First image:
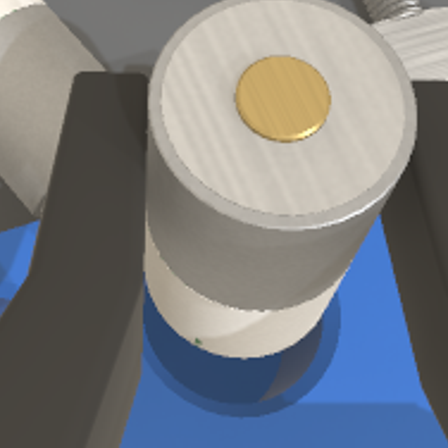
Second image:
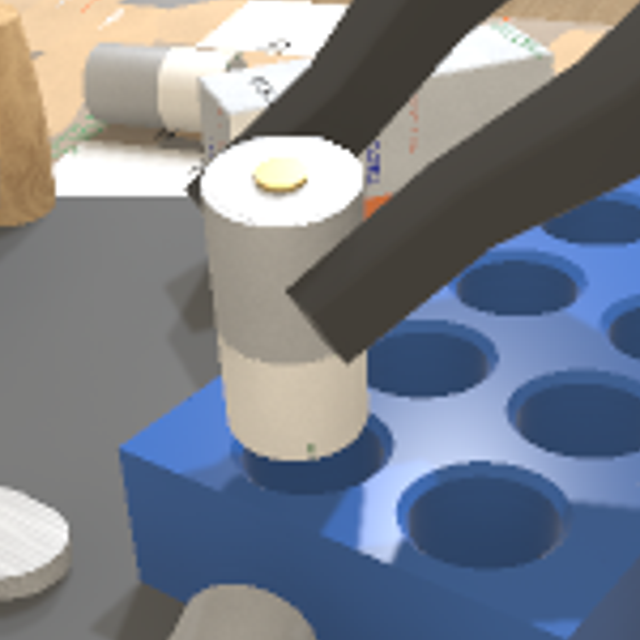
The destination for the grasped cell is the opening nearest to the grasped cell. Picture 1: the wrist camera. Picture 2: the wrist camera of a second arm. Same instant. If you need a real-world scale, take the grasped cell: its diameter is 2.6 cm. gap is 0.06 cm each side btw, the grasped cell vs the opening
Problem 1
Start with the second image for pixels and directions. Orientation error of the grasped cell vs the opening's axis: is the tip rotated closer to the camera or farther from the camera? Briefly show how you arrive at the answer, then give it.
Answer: If it were straight, the grasped cell would be seen about 57° from end-on
It's seen about 48° from end-on
Its rear end leans 57 - 48 = 9° closer to the camera, so its tip points farther from the camera
Answer: farther
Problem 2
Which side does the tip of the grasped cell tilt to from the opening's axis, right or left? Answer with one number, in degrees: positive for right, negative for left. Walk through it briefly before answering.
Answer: Tip at [297, 413]
50 mm back along its center line: [281, 178]
If it were straight, that would be at [280, 155]
The difference has a component of 0.3 px left
At about 6.24 px/mm, that's 0.3 / 6.24 = 0.0 mm
Its rear end leans asin(0.0 / 50) = 0° that way
Answer: 0
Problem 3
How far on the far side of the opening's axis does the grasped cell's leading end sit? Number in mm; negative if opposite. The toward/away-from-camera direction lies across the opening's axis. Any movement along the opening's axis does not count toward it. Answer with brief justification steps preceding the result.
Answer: The second image: tip at [297, 413], opening at [312, 445]
The first image: tip at [237, 263], opening at [235, 305]
Let g be the gap along the axis, d the offset away from the second image's camera, and s the offset to the right in the second image
s ≈ -2.3 mm
In the second image it looks 6.2 mm out along the axis: 0.82 g + 0.57 d = 6.2
In the first image it looks -3.8 mm across the axis (down is positive): 0.96 d + 0.3 s = -3.8
Solving: g = 9.8 mm, d = -3.2 mm
Answer: -3.2
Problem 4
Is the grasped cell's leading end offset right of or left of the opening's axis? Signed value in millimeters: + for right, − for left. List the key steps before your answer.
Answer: Tip at [297, 413], opening at [312, 445]
Gap along the axis ≈ 9.8 mm
Pushed straight in, it lands at [300, 456]
Its miss has a component of 12.1 px left
Scale that way ≈ 5.29 px/mm
Offset = 12.1 / 5.29 = 2.3 mm
Answer: -2.3
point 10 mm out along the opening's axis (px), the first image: [251, 290]
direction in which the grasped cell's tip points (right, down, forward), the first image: [0.04, 0.49, 0.87]
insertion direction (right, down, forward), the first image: [-0.09, 0.41, 0.91]
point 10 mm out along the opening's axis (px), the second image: [309, 401]
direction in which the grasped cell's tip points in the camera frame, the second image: [0.04, 0.68, 0.73]
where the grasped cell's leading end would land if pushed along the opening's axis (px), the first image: [223, 279]
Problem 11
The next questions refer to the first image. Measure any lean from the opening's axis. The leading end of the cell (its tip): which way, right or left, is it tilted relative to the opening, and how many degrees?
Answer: Right, 7°
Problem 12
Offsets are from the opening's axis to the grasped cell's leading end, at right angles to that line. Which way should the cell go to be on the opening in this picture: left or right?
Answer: right
